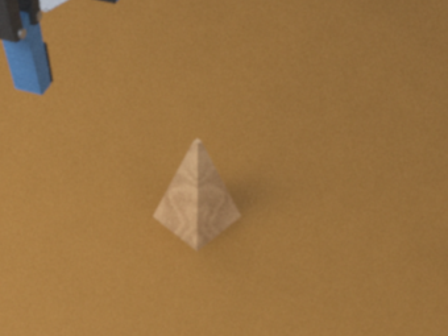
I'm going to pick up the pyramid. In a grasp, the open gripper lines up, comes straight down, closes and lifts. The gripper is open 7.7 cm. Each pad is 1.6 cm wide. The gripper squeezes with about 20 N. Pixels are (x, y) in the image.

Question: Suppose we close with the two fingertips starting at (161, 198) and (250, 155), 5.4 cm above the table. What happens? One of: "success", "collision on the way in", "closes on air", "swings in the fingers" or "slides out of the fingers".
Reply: success
